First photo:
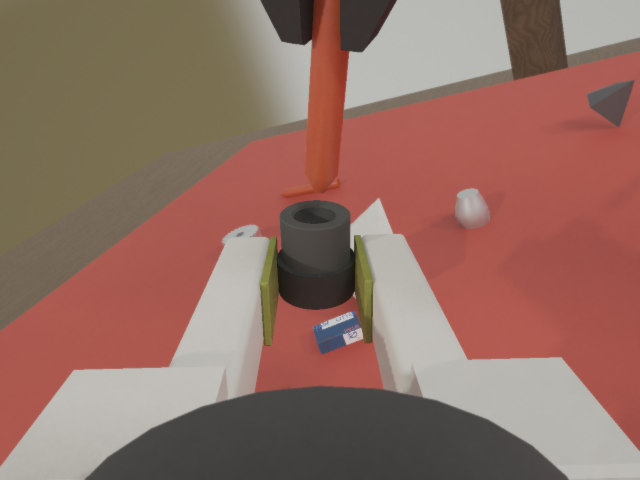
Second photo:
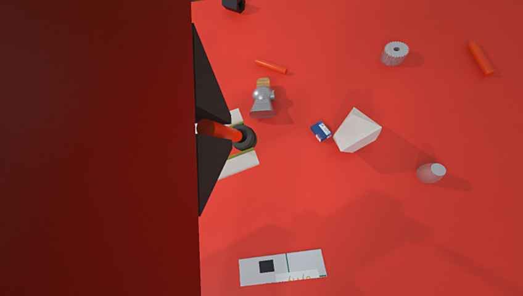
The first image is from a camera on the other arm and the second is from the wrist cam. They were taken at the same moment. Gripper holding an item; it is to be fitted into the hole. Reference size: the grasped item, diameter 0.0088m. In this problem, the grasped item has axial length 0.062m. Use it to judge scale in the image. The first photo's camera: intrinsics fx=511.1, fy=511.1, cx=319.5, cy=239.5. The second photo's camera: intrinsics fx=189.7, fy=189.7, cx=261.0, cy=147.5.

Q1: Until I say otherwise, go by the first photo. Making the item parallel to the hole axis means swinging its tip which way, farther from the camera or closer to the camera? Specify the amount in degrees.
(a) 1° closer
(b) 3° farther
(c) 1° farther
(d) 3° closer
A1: d

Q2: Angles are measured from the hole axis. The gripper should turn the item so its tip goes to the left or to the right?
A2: So the tip goes to the right.
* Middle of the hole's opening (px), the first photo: [315, 213]
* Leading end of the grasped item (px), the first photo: [319, 191]
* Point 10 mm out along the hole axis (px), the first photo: [314, 179]
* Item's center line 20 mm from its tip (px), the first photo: [325, 117]
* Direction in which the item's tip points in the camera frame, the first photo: [-0.07, 0.86, 0.50]
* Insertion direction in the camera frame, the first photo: [0.02, 0.89, 0.46]
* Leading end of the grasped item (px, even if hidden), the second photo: [238, 136]
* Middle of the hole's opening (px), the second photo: [240, 135]
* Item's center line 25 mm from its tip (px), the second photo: [228, 134]
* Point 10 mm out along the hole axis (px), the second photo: [237, 133]
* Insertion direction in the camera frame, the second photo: [0.10, 0.09, 0.99]
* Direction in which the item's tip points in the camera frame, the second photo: [0.11, 0.00, 0.99]
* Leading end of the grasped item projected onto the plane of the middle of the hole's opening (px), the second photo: [239, 137]
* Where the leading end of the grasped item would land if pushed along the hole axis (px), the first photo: [320, 214]
